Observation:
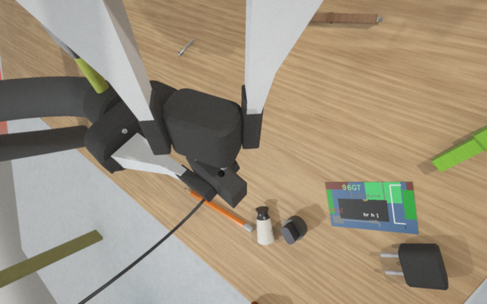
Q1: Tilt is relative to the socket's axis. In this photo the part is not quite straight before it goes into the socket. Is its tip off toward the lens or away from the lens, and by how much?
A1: Toward the lens, 9°
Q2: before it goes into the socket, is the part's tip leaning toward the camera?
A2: yes
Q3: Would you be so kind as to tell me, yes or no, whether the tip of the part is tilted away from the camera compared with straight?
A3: No
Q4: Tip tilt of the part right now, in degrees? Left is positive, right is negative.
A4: +5°
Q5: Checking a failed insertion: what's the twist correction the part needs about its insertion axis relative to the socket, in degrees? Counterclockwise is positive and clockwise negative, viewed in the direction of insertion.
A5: -21°
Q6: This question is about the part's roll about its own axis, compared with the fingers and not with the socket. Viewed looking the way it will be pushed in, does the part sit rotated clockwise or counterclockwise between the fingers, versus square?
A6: clockwise
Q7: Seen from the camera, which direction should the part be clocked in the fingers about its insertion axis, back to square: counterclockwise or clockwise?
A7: counterclockwise
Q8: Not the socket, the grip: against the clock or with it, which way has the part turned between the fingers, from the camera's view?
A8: with
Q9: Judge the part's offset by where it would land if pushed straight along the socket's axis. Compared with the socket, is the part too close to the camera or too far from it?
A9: Too close
